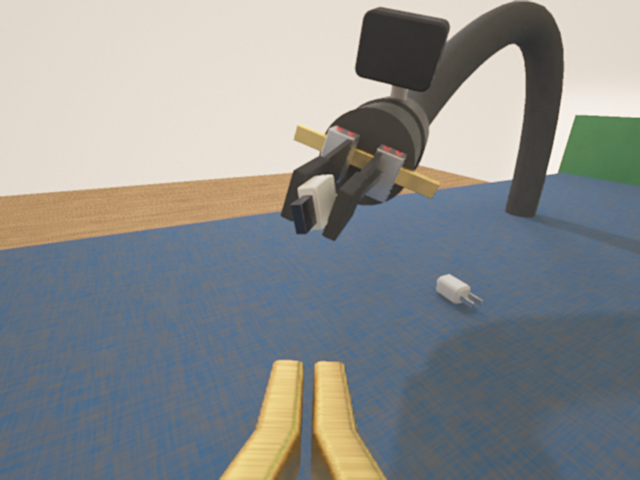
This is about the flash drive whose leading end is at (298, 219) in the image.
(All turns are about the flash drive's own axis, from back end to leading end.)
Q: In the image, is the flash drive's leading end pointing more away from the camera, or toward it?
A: toward

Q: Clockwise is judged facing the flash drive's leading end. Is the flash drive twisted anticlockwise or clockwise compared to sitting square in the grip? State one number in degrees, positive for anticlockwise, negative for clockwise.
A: 28

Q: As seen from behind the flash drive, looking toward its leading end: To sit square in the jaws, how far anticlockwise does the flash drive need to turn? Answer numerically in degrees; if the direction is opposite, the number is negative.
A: 28

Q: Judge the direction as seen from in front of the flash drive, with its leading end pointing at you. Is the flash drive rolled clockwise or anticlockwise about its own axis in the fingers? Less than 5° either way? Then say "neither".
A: anticlockwise
